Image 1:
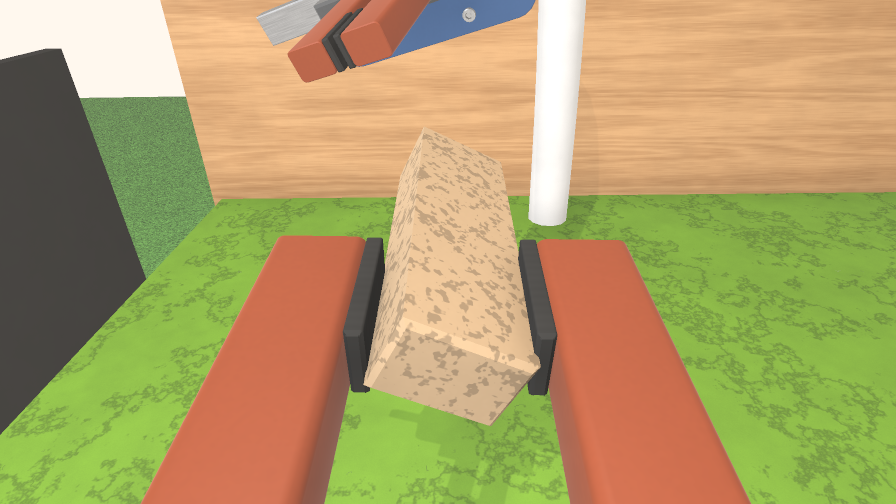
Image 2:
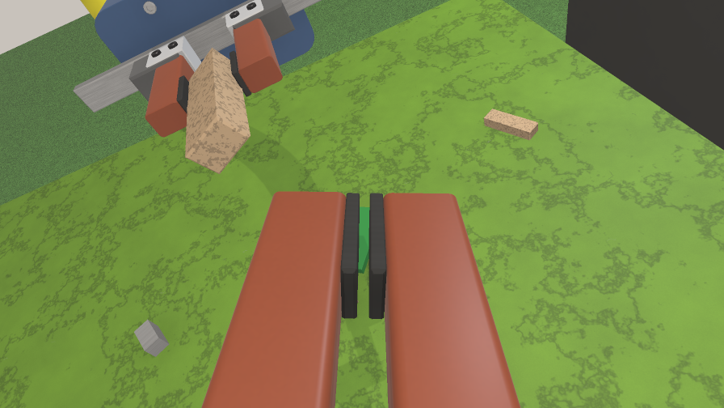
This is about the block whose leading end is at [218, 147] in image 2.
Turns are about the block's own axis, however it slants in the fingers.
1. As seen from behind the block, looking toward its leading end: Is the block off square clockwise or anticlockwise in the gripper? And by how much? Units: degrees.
25.5° clockwise
